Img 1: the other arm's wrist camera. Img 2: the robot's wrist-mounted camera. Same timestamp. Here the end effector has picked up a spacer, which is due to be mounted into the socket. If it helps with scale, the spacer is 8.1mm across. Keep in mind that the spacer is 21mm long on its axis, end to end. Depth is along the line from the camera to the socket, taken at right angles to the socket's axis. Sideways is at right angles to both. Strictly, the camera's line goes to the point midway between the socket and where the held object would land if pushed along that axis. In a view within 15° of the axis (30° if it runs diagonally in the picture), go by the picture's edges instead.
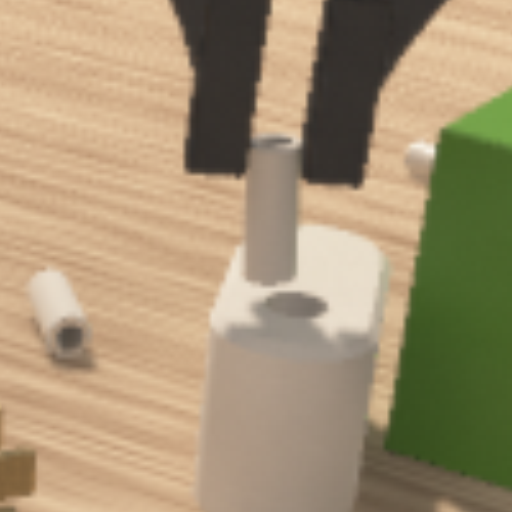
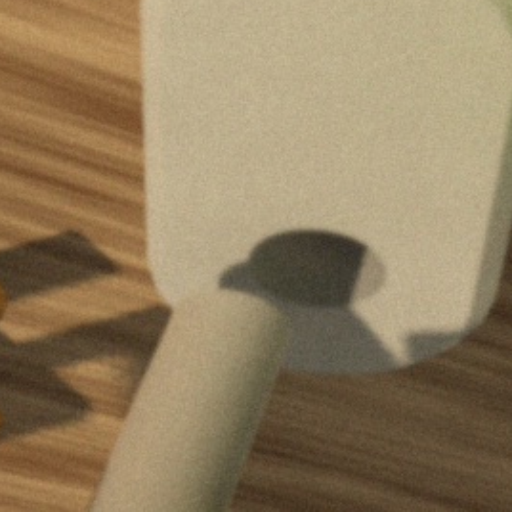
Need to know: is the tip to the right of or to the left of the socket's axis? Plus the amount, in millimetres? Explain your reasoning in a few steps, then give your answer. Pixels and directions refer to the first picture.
Tip at (269, 275), socket at (296, 304)
Gap along the axis ≈ 4.3 mm
Pushed straight in, it lands at (265, 301)
Its miss has a component of 31.5 px to the left
Scale that way ≈ 6.69 px/mm
Offset = 31.5 / 6.69 = 4.7 mm
=> 4.7 mm left

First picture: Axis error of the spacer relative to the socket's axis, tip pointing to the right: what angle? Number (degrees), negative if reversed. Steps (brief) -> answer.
Tip at (269, 275)
20 mm back along its center line: (274, 146)
If it were straight, that would be at (287, 147)
The difference has a component of 12.6 px to the left
At about 6.97 px/mm, that's 12.6 / 6.97 = 1.8 mm
Its tail end leans asin(1.8 / 20) = 5° that way, so its tip points to the right
=> 5
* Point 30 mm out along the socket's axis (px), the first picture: (325, 113)
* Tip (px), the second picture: (233, 322)
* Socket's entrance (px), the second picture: (317, 269)
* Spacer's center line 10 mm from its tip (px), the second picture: (177, 462)
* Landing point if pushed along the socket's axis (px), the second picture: (250, 268)

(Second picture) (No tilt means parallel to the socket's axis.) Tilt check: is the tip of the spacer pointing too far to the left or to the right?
right
